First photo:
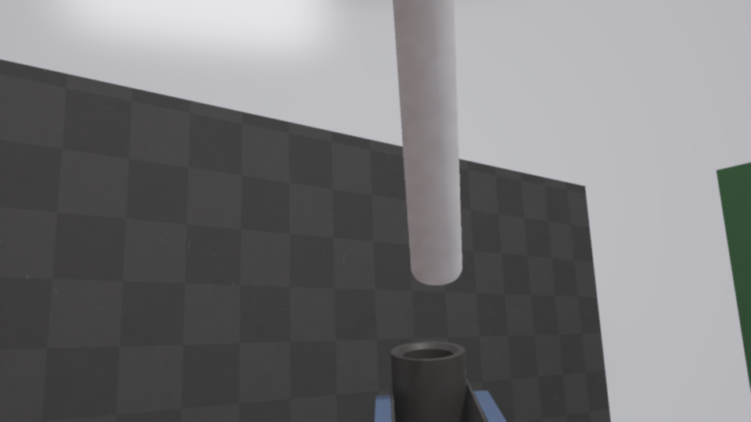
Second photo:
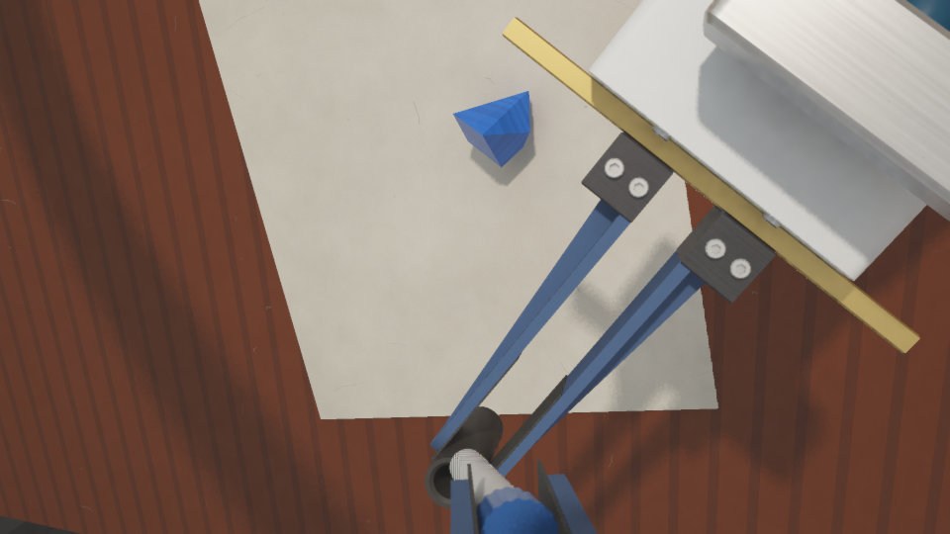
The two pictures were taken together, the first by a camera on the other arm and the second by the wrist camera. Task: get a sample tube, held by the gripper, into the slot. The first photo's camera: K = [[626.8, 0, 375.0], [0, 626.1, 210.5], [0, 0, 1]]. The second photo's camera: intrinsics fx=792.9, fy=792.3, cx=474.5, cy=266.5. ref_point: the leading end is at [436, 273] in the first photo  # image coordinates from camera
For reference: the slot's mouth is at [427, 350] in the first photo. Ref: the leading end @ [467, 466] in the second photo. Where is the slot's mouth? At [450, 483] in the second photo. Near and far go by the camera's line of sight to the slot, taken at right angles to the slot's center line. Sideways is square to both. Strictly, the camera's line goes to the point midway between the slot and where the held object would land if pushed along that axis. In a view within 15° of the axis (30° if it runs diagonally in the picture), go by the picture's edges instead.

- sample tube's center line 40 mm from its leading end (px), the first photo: [425, 46]
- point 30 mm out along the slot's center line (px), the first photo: [420, 203]
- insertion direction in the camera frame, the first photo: [0.05, 1.00, 0.03]
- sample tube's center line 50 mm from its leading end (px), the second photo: [487, 494]
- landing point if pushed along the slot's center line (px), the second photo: [480, 441]
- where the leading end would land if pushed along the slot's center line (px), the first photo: [441, 372]
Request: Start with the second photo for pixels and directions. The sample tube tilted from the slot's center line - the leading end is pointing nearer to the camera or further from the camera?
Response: further
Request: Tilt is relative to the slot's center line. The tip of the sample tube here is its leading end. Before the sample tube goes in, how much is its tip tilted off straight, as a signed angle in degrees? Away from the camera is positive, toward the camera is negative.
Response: +22°
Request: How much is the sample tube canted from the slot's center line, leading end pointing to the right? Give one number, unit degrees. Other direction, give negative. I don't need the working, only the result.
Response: -6
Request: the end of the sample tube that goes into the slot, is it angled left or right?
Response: left
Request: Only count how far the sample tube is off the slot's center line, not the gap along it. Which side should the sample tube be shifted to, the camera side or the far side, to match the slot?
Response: The far side, 15.3 mm.
